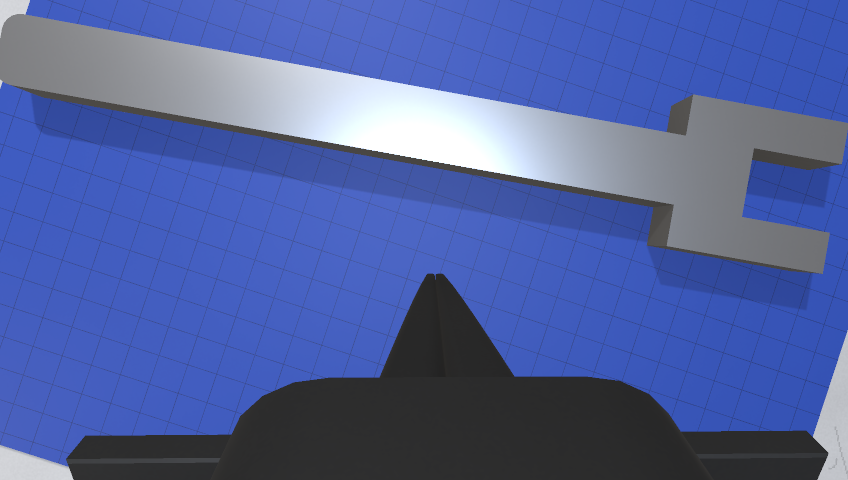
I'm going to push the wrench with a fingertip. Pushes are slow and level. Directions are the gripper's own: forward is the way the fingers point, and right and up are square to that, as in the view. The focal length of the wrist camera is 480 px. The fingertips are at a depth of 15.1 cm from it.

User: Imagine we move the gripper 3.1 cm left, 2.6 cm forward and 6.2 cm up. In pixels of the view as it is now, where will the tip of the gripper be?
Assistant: (334, 64)

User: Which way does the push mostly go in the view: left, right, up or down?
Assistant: up

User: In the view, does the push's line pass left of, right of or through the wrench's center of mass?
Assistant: Left of it

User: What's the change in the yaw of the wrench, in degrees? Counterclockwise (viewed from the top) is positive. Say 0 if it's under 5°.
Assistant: -12
